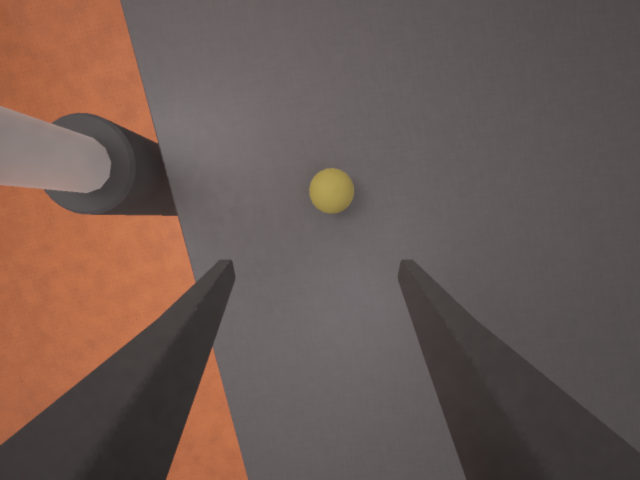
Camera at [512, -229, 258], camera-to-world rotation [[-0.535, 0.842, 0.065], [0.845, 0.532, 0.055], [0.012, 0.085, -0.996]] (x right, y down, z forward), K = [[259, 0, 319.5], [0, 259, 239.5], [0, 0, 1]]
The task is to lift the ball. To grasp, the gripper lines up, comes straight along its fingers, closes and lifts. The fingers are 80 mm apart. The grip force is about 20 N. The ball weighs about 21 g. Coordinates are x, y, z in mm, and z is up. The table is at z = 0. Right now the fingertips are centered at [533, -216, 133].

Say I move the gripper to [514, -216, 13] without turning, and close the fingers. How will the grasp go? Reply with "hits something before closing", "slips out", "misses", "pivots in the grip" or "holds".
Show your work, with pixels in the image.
Open fingertips: [284, 227] and [369, 227]
Their height above the table: 13 mm
Way in: clear.
Between the pads: nothing. They close 8 mm to the side of it.
Answer: misses

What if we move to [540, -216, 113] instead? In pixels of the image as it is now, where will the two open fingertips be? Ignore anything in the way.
[239, 271] and [380, 271]

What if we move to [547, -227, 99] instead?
[224, 267] and [354, 267]
